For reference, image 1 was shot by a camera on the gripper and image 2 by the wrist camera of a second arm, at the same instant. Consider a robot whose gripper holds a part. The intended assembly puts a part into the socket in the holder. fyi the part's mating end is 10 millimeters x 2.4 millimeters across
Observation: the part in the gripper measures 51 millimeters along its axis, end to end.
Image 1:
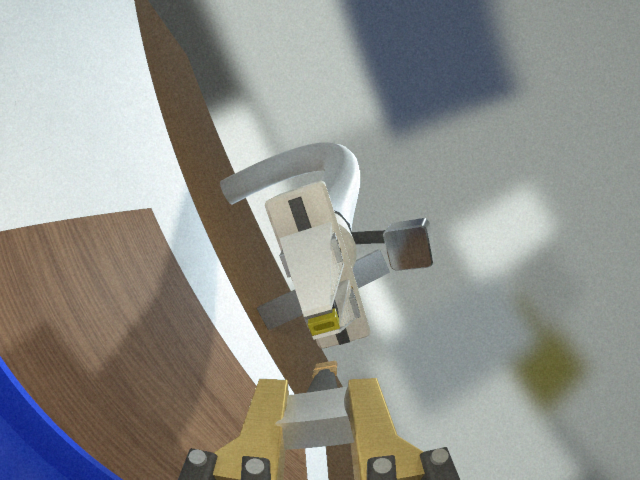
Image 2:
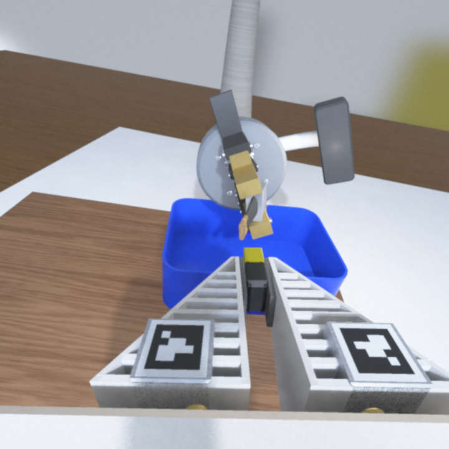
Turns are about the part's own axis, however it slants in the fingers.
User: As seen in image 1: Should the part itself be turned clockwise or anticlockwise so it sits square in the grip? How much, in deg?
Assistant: 13° clockwise
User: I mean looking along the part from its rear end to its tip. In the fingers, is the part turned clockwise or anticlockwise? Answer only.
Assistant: anticlockwise
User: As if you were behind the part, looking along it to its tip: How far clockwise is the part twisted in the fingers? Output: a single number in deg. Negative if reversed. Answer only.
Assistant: -13
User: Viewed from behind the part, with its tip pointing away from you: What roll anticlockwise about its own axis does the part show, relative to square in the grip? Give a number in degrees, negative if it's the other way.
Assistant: 13
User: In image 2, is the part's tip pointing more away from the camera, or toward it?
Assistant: toward
